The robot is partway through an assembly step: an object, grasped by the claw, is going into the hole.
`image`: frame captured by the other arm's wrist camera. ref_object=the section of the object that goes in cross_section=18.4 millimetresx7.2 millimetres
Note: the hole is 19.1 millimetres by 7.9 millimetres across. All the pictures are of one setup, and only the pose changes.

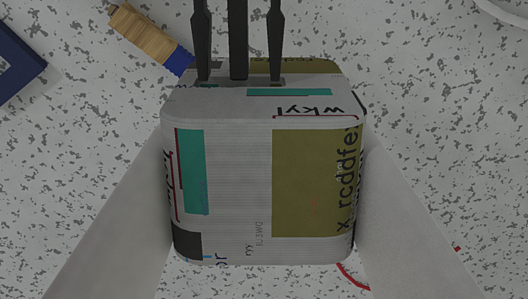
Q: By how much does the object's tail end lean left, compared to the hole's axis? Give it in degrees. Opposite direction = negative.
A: 0

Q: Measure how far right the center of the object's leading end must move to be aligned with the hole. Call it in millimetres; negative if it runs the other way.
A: 0

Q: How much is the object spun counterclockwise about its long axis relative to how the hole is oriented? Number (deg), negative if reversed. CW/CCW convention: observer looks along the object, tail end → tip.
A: 0

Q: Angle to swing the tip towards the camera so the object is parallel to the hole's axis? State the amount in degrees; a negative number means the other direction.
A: 0

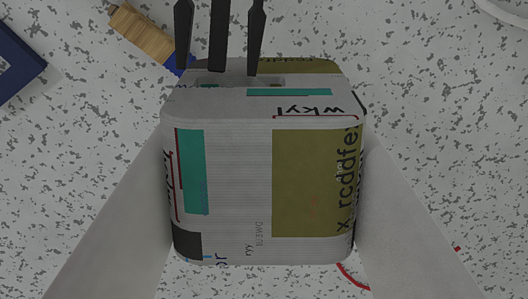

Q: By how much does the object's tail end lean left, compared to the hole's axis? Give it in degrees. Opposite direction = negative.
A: -6

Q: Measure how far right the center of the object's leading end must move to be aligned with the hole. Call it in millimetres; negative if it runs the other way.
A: +5

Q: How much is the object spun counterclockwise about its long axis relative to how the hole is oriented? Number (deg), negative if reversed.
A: +2

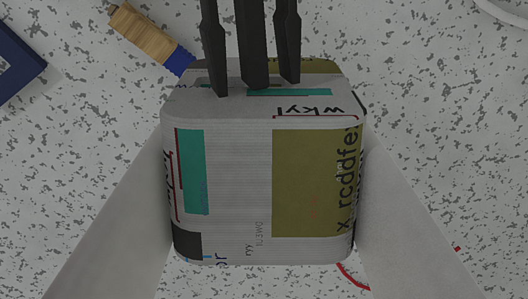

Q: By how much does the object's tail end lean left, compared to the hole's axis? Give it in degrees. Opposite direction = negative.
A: +4

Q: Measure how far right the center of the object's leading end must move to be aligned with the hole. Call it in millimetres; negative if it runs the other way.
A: -3

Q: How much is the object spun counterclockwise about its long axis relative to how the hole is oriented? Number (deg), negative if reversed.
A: +18

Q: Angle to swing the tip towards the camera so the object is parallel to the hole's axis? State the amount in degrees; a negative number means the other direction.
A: +2
